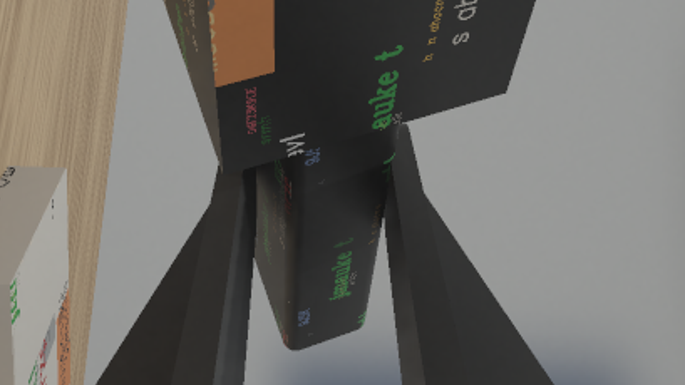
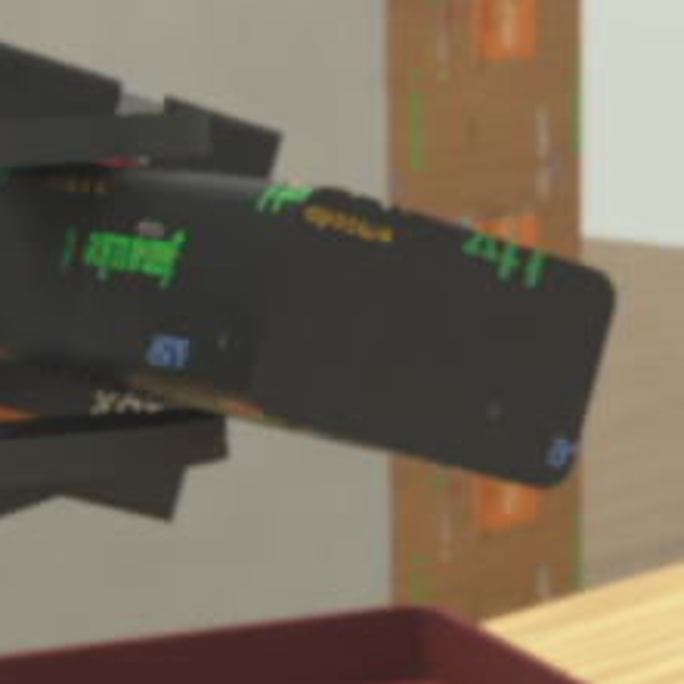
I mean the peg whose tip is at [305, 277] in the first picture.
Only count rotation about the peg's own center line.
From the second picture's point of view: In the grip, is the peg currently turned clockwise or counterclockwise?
clockwise
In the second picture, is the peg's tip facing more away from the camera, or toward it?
toward
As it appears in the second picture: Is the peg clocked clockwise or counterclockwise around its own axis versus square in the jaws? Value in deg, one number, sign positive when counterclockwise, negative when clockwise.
-19.5
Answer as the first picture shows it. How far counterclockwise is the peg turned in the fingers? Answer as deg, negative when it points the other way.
19.5
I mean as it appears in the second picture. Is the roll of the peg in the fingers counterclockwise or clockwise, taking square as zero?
clockwise
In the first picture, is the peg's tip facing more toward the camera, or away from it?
away
